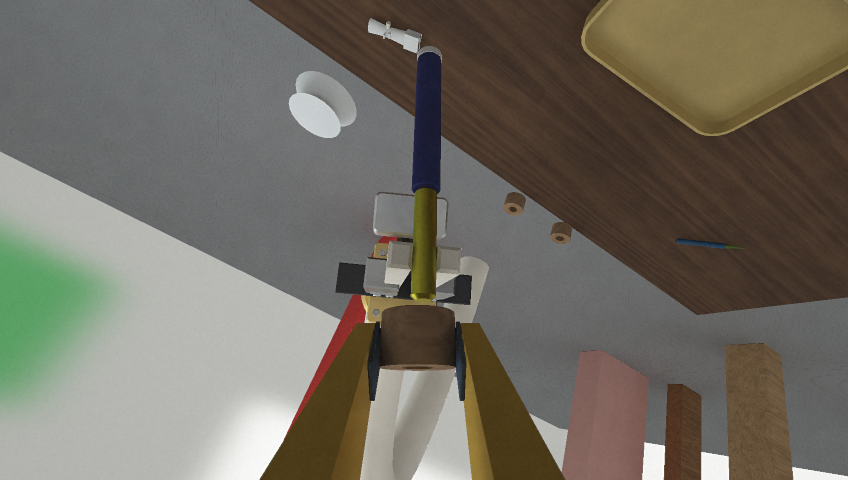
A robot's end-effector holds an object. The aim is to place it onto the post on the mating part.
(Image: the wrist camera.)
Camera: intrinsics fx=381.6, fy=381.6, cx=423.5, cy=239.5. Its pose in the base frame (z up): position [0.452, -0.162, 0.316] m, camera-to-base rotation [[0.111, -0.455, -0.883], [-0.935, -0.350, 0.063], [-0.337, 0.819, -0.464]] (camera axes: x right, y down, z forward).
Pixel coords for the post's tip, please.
[423, 300]

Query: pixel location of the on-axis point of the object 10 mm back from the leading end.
[417, 342]

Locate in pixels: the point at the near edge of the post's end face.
[423, 298]

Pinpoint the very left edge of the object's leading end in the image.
[381, 313]

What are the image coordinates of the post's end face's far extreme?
[423, 302]

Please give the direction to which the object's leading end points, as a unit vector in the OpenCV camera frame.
[0.00, -0.92, 0.39]

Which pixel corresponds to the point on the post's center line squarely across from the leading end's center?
[422, 315]

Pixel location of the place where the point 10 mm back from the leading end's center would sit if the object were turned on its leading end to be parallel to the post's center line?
[417, 342]

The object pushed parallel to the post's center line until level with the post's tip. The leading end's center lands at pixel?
[418, 297]

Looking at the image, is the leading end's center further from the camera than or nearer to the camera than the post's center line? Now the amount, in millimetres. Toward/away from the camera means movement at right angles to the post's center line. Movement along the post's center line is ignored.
4 mm nearer

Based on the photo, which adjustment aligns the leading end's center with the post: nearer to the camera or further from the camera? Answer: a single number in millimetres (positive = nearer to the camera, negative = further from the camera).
-4

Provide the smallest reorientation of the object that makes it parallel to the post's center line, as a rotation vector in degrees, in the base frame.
[-1, 1, 0]

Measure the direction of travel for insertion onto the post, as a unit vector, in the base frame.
[0.05, 0.32, -0.95]

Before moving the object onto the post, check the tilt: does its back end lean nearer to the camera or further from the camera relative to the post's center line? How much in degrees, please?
1 deg further

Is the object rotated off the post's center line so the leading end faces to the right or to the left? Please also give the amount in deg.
1 deg left
